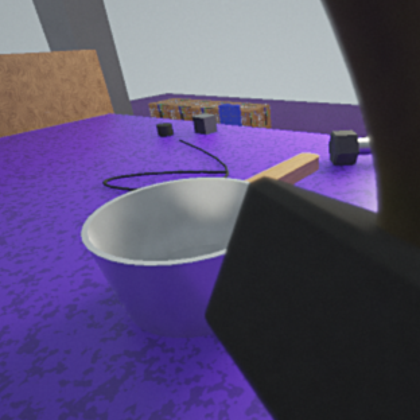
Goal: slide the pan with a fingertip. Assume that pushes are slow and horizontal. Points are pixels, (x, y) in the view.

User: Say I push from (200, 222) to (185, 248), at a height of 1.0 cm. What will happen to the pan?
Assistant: It slides, and turns counterclockwise by about 15° (seen from above).
